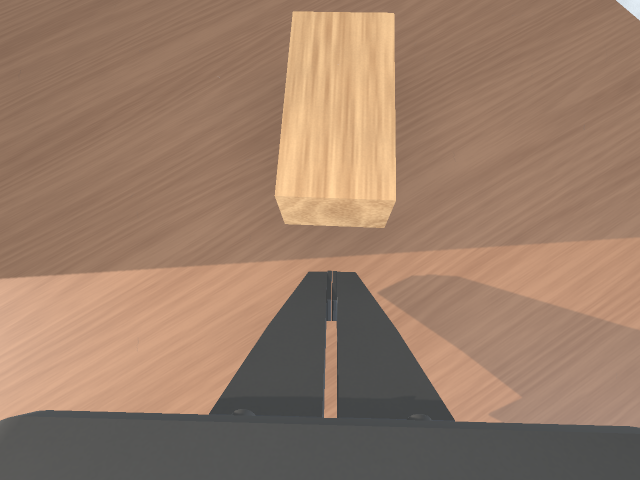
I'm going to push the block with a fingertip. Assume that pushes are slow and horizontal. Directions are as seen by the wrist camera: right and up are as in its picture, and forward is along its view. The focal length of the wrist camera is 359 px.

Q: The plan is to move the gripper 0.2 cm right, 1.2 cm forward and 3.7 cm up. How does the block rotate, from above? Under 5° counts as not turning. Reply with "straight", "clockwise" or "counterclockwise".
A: straight

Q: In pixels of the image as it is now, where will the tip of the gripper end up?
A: [335, 187]

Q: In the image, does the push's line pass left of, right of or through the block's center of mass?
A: Through it
